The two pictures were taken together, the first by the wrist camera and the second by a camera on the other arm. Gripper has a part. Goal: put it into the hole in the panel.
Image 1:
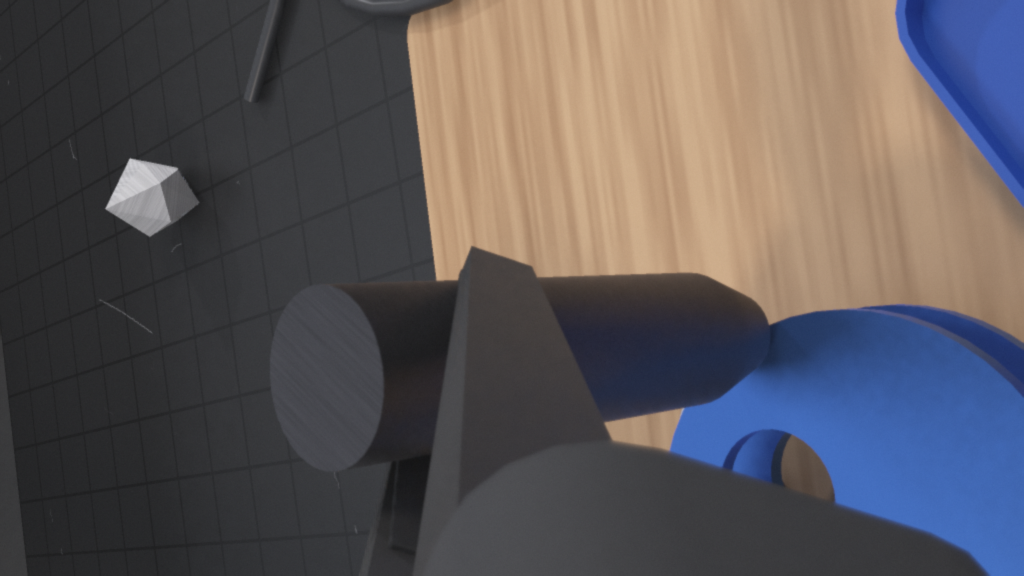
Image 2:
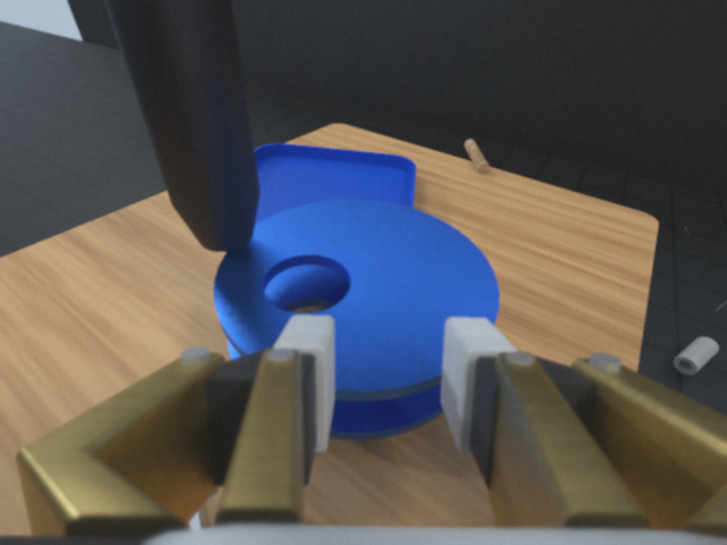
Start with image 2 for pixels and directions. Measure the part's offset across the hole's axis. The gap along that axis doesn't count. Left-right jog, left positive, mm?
-26.5 mm

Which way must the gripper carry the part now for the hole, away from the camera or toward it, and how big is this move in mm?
Toward the camera, 29.8 mm.
